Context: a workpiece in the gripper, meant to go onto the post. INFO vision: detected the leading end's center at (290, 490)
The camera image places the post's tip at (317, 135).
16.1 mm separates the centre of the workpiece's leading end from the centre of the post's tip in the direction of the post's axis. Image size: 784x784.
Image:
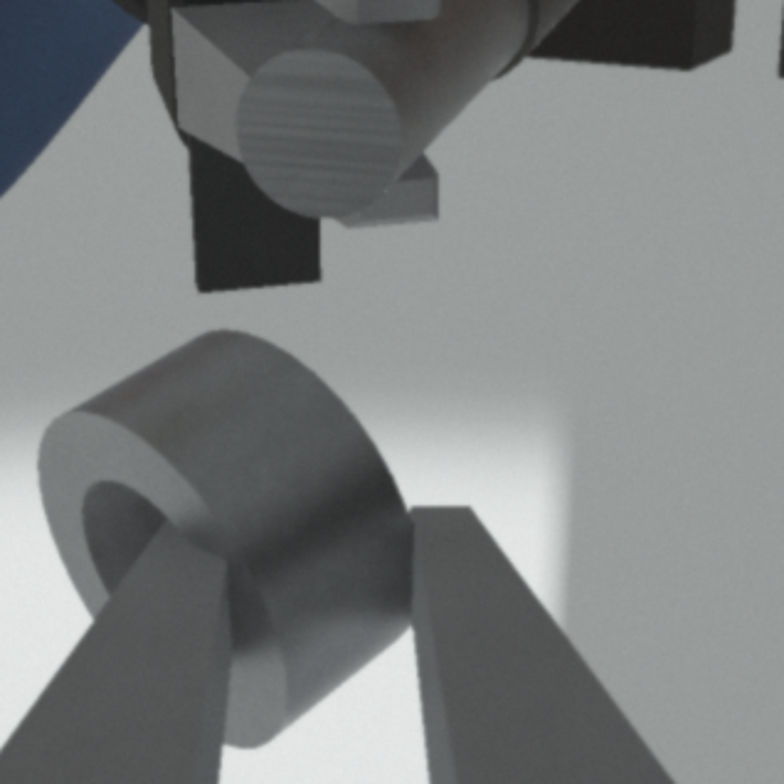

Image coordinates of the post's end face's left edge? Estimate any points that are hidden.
(235, 126)

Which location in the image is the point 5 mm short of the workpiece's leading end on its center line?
(254, 514)

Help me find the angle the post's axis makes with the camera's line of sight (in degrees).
25

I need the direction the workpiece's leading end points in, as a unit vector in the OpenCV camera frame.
[0.72, -0.41, 0.56]

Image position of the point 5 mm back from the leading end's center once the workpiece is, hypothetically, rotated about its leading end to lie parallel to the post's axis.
(272, 514)

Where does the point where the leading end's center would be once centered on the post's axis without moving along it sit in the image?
(262, 181)

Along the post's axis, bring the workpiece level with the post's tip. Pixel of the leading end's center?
(339, 423)

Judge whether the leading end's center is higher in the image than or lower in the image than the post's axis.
Lower

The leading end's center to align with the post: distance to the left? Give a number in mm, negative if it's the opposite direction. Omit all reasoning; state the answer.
3

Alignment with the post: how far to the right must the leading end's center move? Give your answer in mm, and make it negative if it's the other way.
-3

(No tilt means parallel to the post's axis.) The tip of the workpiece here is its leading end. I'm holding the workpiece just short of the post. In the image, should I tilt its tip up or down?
Down

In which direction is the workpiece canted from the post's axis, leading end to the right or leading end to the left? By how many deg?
27° right

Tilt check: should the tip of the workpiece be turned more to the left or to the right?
left
